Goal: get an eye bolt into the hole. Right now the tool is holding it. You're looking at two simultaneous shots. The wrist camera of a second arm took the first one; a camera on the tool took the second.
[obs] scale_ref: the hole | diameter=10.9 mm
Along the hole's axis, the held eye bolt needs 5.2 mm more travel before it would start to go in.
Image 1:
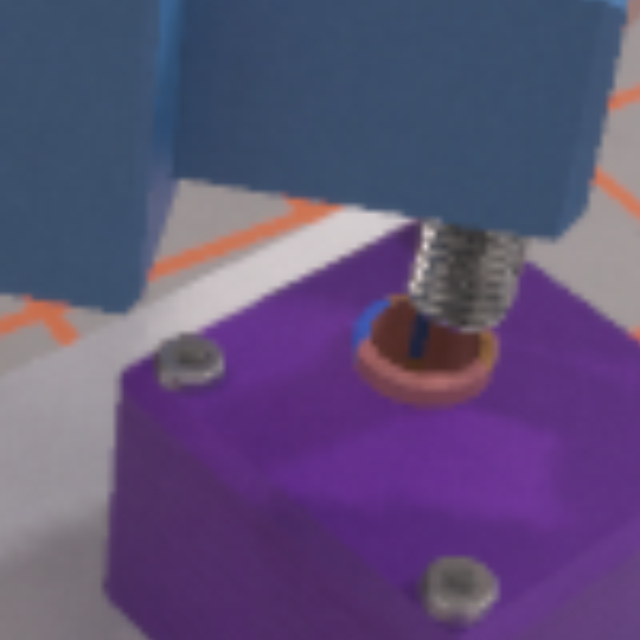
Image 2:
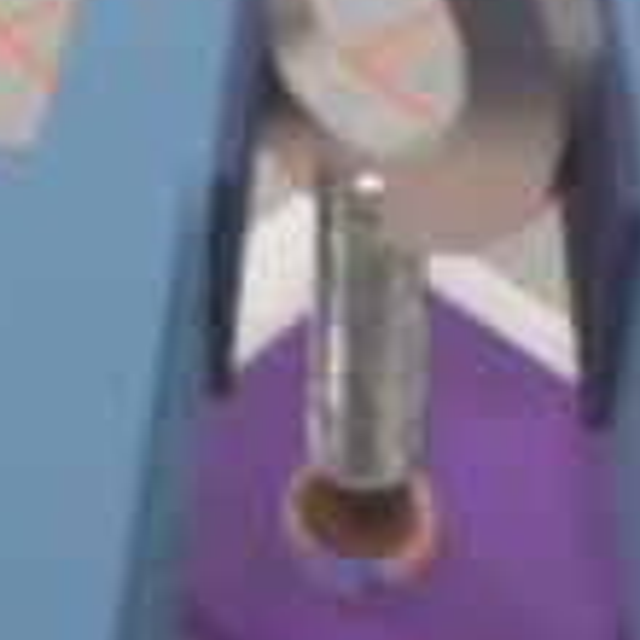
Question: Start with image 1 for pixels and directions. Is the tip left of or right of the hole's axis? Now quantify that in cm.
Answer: 0.2 cm right

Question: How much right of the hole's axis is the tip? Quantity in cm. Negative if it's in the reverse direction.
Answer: 0.2

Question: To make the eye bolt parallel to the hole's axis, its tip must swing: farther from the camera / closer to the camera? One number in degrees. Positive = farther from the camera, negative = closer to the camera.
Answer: 2

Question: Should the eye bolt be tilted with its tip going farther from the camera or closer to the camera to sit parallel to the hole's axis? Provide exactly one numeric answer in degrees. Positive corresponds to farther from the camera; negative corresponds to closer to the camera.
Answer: 2
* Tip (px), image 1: [457, 299]
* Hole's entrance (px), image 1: [426, 337]
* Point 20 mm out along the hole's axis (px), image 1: [456, 170]
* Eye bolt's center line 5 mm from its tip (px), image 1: [470, 258]
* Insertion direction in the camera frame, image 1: [-0.04, 0.79, 0.61]
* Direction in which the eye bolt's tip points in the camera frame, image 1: [-0.13, 0.79, 0.60]
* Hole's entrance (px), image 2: [360, 508]
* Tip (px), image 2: [363, 448]
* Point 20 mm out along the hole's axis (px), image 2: [373, 352]
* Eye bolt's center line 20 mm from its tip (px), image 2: [369, 273]
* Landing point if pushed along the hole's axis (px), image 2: [360, 486]
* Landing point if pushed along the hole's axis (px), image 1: [449, 341]
